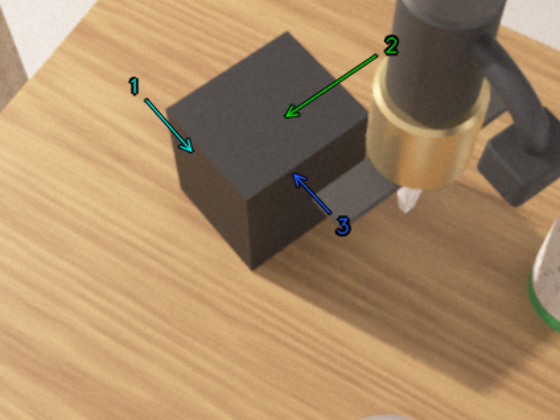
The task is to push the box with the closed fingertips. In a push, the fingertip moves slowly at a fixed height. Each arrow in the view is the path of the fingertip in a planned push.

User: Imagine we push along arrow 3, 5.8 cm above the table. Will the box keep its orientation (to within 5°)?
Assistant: Yes
